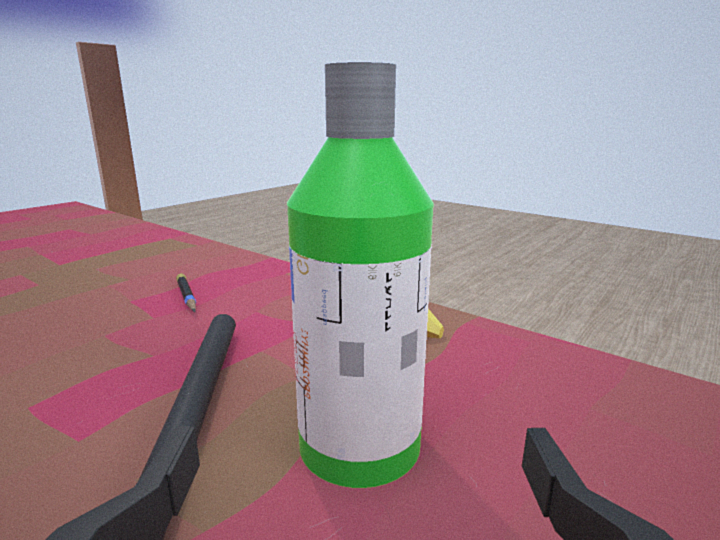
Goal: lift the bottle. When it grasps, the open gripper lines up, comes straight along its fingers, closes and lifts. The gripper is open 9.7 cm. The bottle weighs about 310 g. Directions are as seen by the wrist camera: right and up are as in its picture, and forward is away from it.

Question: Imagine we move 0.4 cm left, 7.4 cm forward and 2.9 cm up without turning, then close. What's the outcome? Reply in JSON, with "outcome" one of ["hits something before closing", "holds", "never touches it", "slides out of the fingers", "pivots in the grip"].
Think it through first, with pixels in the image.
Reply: Open fingertips: (245, 321) and (459, 321)
Their height above the table: 7.2 cm
Way in: clear.
The fingers overlap it by 2.5 cm from their tips.
Width at the pads: 5.9 cm
Once gripped, the pads press on it about 15° from head-on.
Weight: about 310 g
Center of mass: (360, 311)
The pads can hold that.
Answer: {"outcome": "holds"}

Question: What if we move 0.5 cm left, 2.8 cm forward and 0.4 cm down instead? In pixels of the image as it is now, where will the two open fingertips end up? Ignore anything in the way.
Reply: (212, 426) and (483, 427)

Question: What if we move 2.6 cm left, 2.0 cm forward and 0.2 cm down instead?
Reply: (140, 431) and (426, 432)
